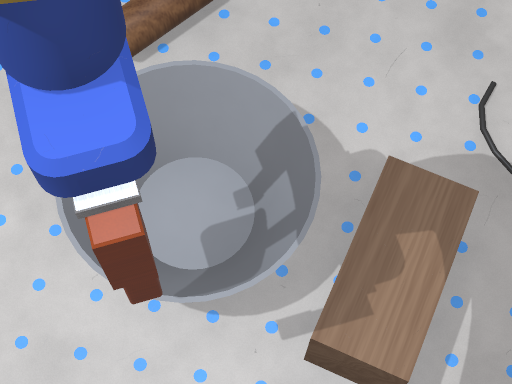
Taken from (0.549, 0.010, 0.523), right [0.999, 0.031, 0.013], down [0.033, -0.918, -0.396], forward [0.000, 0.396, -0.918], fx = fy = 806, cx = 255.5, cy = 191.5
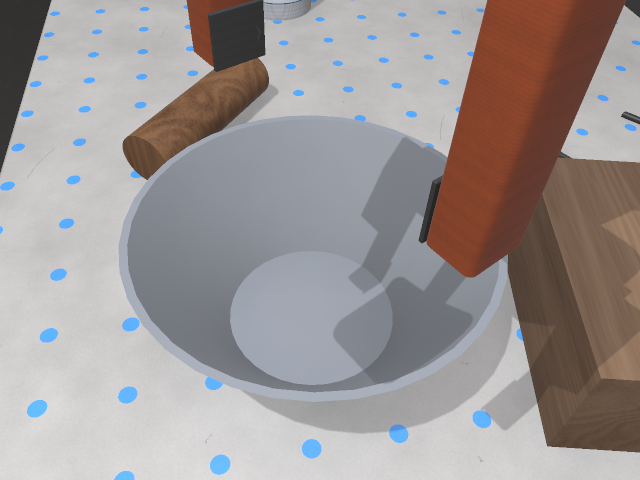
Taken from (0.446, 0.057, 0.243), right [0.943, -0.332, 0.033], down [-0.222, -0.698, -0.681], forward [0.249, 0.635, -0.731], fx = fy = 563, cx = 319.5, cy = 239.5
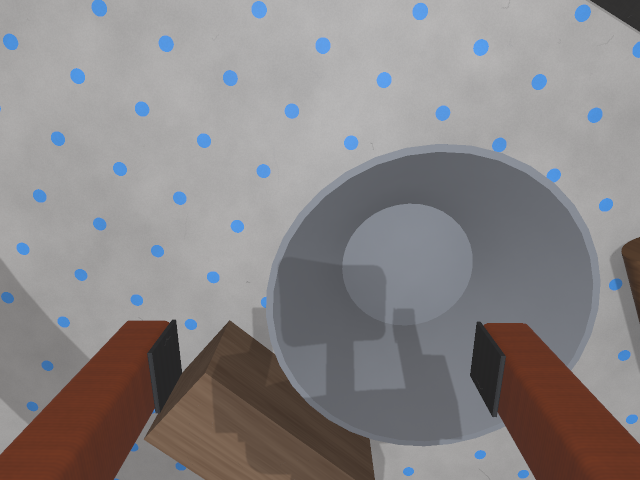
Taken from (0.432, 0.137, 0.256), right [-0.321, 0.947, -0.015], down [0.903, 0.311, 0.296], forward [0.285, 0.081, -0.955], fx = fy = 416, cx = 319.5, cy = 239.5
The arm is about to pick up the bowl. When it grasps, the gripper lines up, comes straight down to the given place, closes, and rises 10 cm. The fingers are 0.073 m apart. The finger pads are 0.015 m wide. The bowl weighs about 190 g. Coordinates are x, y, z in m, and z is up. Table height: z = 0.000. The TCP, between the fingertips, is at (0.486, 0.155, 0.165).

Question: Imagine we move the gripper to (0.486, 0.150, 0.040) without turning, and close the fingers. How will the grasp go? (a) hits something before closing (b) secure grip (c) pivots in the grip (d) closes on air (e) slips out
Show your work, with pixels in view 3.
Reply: Open fingertips: (249, 218) and (385, 219)
Their height above the table: 0.040 m
Way in: clear.
The fingers overlap it by 0.028 m from their tips.
Width at the pads: 0.033 m
Once gripped, the pads press on it about 25° from head-on.
Weight: about 190 g
Center of mass: (415, 282), 0.073 m horizontally from the middle of where it's gripped
That's more twist than the pads can resist.
Answer: c

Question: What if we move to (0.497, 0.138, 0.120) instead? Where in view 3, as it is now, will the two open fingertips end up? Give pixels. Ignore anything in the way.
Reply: (169, 289) and (373, 291)

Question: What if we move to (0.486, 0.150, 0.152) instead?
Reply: (180, 315) and (441, 317)

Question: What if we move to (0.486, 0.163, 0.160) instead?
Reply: (216, 344) and (494, 346)
